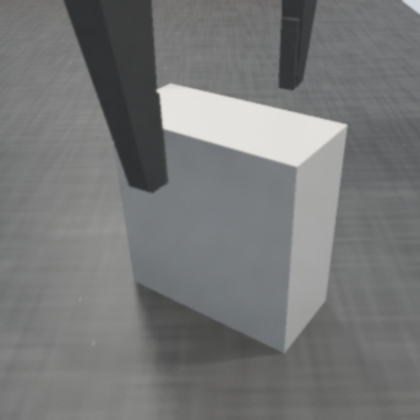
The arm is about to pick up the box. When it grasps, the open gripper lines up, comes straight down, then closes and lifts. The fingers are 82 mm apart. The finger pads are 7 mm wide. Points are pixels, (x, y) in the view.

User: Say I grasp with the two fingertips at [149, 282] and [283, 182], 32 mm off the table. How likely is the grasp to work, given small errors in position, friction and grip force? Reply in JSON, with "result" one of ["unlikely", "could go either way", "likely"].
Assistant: {"result": "likely"}
